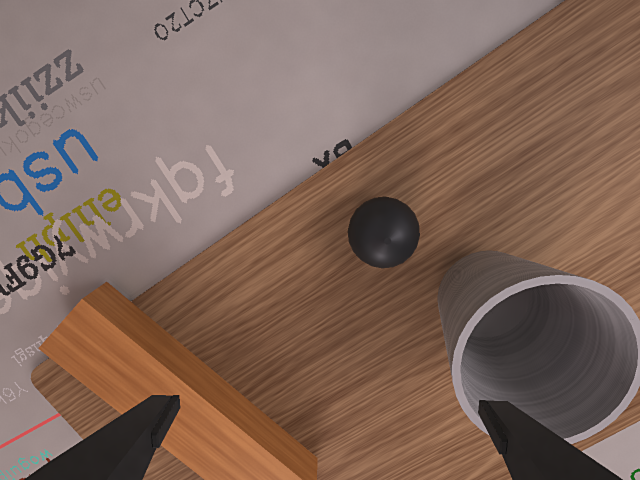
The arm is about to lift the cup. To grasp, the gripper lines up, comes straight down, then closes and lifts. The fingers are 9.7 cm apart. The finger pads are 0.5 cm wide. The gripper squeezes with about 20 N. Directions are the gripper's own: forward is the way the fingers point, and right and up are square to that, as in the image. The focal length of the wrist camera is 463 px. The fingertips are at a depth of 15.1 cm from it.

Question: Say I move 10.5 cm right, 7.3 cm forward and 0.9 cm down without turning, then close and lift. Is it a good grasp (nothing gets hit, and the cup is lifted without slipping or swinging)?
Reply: No.
